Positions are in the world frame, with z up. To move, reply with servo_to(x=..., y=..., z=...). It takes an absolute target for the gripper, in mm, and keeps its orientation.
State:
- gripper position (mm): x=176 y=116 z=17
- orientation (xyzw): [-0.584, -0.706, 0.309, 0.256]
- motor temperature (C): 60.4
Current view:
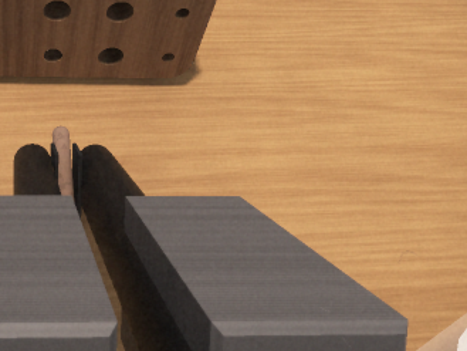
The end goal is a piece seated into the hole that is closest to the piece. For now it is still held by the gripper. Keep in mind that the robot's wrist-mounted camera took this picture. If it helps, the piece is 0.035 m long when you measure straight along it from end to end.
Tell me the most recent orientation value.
[-0.584, -0.706, 0.309, 0.256]

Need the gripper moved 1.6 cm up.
servo_to(x=176, y=116, z=33)
